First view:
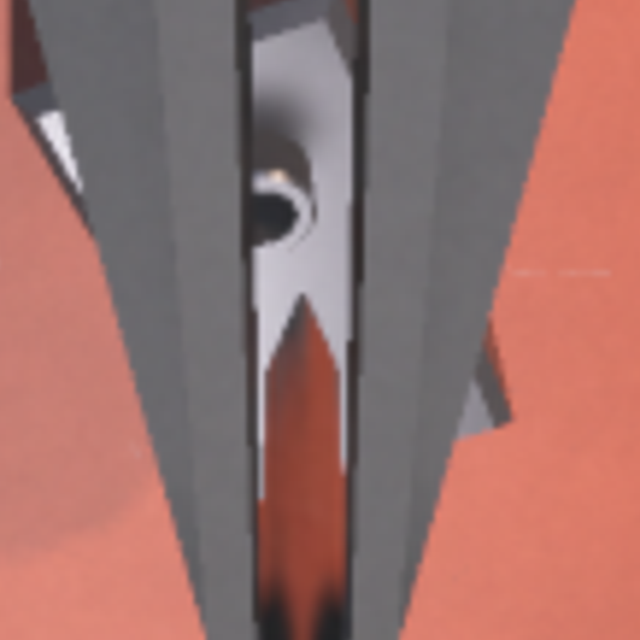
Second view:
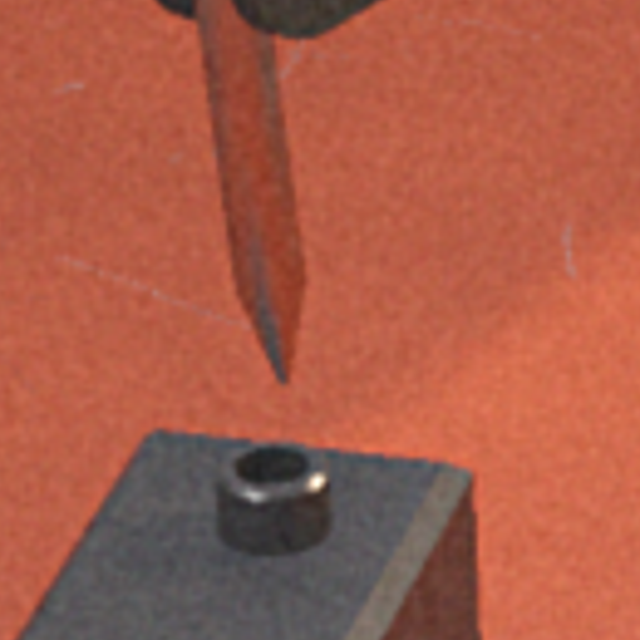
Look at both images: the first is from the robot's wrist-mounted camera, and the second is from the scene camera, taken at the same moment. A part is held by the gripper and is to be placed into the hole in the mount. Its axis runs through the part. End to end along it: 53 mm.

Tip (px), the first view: [302, 298]
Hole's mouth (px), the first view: [261, 217]
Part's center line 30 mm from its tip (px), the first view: [302, 606]
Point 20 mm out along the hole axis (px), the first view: [283, 398]
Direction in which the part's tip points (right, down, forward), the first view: [0.00, -0.83, 0.55]
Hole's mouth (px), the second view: [271, 465]
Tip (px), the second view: [284, 383]
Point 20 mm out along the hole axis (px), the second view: [258, 236]
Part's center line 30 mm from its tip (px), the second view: [234, 23]
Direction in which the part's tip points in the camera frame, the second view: [0.10, 0.89, 0.45]
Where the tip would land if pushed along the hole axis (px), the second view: [289, 480]
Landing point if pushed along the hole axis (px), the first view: [292, 225]
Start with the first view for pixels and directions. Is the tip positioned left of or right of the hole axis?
Right
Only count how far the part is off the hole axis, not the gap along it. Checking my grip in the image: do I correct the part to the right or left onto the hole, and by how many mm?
Left, 2 mm
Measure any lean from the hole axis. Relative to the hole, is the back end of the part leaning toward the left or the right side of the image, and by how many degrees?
Toward the left side, 5 degrees
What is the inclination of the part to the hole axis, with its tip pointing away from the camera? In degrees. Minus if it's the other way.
1
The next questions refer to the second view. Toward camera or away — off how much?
2 mm toward the camera.
